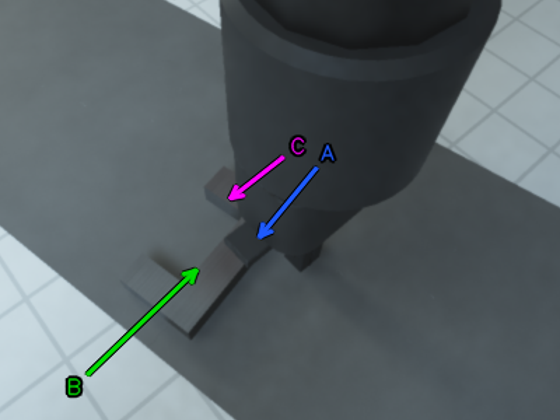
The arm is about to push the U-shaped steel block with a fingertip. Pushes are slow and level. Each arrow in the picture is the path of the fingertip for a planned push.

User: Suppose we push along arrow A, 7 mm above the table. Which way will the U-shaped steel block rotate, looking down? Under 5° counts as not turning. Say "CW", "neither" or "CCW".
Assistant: CW
